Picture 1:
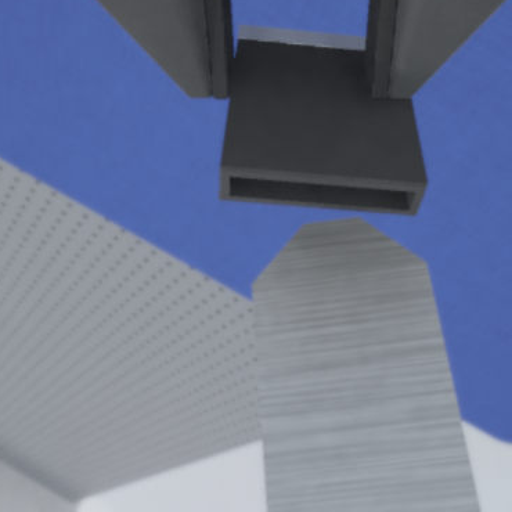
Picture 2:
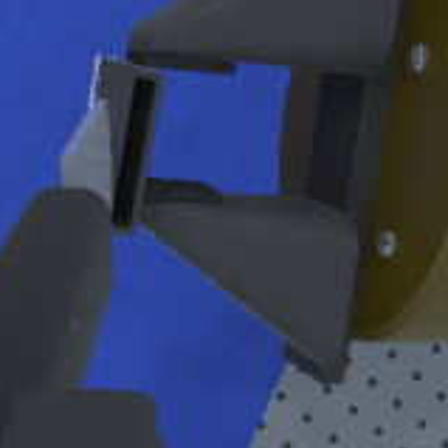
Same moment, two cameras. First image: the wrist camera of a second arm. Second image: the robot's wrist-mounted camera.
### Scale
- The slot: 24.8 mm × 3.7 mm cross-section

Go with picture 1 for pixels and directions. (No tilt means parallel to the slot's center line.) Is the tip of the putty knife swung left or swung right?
It's swung left.
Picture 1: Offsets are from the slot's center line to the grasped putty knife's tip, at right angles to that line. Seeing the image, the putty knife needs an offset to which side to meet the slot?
The left
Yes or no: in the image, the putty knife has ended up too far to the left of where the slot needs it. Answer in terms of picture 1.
No
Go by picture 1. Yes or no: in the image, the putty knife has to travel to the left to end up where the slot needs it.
Yes
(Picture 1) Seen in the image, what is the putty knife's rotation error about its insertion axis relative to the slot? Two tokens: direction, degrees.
anticlockwise 12
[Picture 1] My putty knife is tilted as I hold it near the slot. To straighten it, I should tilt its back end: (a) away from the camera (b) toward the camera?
b
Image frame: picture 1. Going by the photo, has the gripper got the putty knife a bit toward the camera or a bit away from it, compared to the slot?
A bit away from the camera, 4 mm.
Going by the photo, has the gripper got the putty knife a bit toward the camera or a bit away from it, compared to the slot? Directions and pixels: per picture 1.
A bit away from the camera, 4 mm.
